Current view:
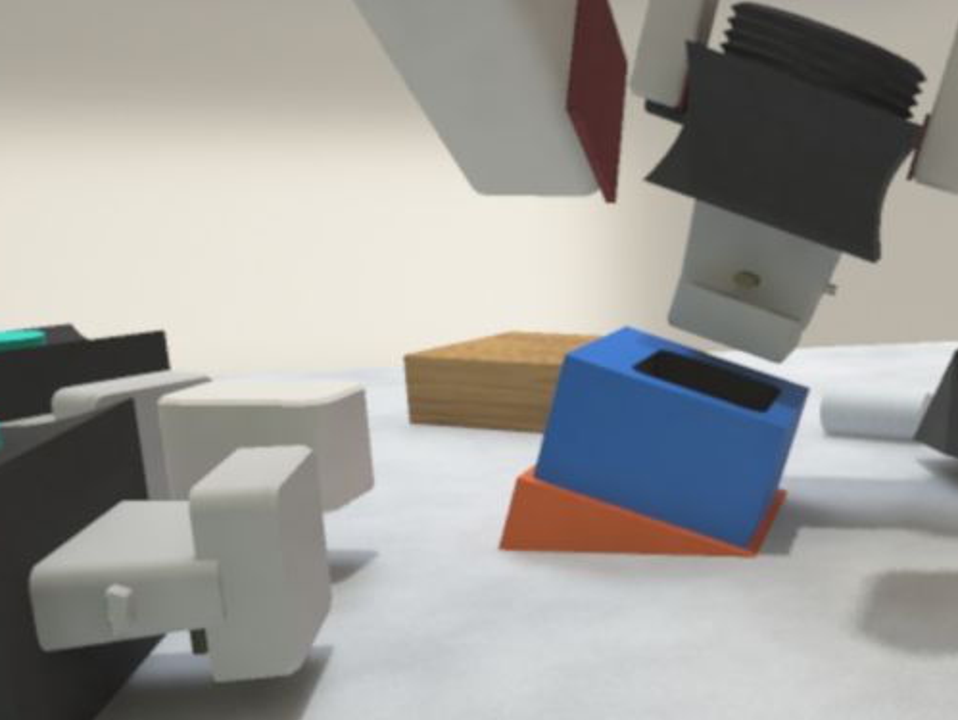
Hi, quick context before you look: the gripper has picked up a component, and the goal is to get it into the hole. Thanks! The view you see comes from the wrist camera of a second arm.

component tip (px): [733, 338]
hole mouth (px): [710, 379]
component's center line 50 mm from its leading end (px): [794, 151]
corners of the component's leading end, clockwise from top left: [666, 324], [691, 314], [793, 351], [779, 365]
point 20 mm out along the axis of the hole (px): [733, 301]
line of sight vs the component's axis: 81.2°
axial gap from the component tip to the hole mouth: 7.4 mm
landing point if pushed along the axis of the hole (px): [725, 365]
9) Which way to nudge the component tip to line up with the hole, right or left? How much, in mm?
left, 2.5 mm
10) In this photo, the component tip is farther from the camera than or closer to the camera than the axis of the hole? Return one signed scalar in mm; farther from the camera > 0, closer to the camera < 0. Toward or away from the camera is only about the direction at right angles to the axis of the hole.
20.9
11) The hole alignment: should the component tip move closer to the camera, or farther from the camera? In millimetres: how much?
closer, 20.9 mm
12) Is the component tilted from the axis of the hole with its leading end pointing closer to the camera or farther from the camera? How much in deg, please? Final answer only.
closer, 1.9°
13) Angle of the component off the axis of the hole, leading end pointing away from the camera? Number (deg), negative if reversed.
-1.9
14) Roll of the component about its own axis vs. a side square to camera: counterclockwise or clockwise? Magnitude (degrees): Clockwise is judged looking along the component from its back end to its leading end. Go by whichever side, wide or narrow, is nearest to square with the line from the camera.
clockwise, 7.3°
